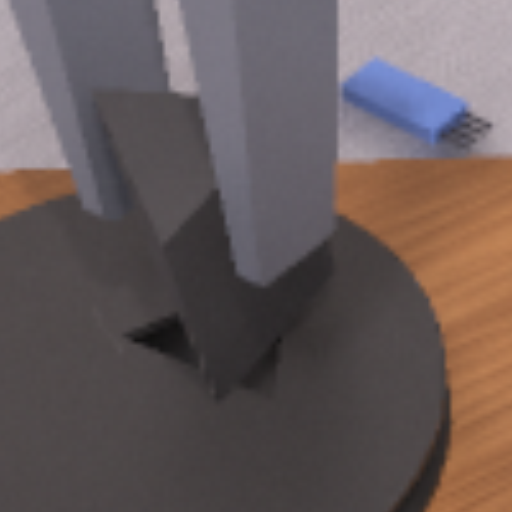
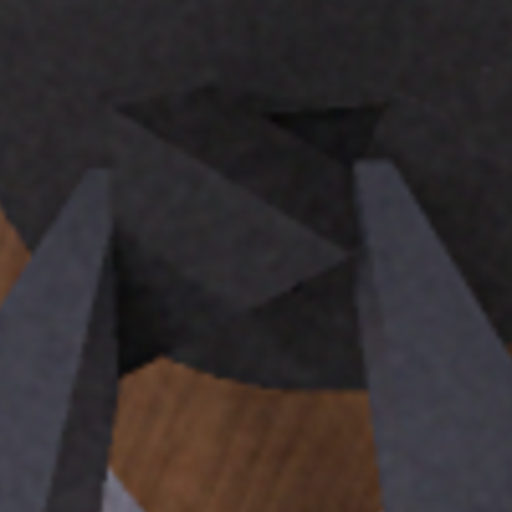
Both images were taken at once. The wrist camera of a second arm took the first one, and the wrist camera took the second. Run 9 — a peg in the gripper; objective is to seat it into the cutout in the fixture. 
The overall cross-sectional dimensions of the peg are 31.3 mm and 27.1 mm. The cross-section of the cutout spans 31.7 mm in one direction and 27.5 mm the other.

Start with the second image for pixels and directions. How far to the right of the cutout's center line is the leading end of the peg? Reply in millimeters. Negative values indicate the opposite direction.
-0.7
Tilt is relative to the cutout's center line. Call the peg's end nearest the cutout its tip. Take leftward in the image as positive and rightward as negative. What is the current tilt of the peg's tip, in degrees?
-9.9°
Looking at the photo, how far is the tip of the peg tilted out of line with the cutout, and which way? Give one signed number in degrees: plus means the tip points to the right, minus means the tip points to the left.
9.9°
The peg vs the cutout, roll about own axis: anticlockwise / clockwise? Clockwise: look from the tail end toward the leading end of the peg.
Clockwise
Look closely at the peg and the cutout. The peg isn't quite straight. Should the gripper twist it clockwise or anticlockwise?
anticlockwise
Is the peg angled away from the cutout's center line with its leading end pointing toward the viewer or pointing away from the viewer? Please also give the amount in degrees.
8.5° away
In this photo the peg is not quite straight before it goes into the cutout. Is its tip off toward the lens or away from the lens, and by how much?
Away from the lens, 8.5°
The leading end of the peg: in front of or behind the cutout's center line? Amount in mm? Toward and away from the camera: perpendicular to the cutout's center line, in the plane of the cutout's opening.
2.1 mm behind
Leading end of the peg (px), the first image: [236, 311]
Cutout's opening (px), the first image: [227, 333]
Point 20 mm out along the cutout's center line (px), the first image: [207, 245]
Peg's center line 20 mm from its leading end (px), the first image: [214, 243]
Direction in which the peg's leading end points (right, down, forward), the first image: [0.02, 0.45, 0.89]
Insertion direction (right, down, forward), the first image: [0.04, 0.64, 0.77]
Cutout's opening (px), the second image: [282, 175]
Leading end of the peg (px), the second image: [273, 197]
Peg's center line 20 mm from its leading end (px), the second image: [241, 216]
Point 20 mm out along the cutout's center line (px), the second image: [274, 220]
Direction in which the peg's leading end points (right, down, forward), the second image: [0.21, -0.10, 0.97]
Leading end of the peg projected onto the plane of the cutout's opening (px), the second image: [275, 188]
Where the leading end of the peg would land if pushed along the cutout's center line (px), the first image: [240, 329]
